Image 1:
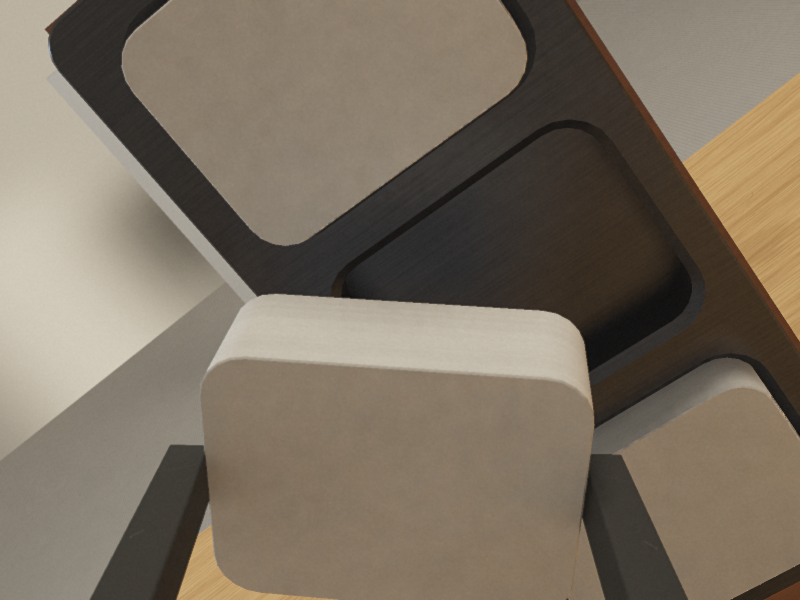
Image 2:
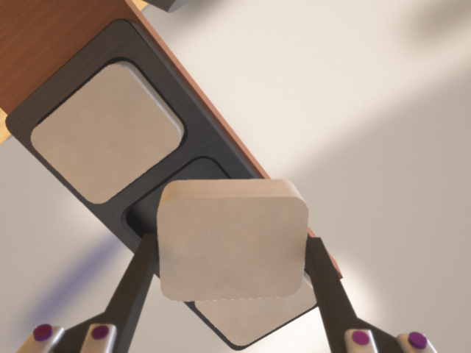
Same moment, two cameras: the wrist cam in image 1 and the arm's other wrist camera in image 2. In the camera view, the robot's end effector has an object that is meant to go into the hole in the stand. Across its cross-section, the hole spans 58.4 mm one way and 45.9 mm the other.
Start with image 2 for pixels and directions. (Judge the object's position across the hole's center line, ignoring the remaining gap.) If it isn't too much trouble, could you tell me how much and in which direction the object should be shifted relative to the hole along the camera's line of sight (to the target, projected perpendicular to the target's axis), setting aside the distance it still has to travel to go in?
13.0 mm away from the camera

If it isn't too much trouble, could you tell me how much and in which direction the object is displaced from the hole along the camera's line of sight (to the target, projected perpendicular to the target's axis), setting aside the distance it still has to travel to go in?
13.0 mm toward the camera

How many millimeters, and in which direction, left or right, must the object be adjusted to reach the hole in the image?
19.3 mm, left

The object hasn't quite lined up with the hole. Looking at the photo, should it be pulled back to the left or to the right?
It should be pulled back to the left.

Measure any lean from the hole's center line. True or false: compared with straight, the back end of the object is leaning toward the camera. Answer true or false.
true

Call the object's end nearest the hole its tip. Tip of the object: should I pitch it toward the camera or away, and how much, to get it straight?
Toward, 4°

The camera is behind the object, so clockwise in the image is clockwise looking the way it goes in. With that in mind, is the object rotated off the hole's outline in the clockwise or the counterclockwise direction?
It's rotated off in the clockwise direction.

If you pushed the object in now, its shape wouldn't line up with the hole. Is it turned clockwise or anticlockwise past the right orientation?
It's turned clockwise past it.

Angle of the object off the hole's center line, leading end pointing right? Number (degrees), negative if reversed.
-4

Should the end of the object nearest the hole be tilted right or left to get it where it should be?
right
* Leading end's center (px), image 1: (405,419)
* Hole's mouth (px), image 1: (516,298)
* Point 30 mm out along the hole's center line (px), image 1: (530,372)
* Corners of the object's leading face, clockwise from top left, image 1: (231,290), (589,313), (562,535), (247,509)
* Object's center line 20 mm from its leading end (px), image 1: (392,492)
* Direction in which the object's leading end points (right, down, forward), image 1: [0.10, -0.45, 0.89]
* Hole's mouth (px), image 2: (190,219)
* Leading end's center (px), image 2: (229,227)
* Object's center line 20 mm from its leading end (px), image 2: (233,250)
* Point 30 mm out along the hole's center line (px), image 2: (183,251)
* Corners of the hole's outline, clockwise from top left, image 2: (118,218), (206,153), (261,219), (175,276)
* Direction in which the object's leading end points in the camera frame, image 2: [-0.09, -0.32, 0.94]
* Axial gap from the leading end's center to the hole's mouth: 27.6 mm
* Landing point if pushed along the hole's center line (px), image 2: (229,200)
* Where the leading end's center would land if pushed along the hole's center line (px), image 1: (408,346)

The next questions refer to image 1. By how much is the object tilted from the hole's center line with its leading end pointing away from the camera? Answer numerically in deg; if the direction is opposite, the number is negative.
-3

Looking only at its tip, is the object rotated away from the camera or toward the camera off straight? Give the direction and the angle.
Toward the camera, 3°
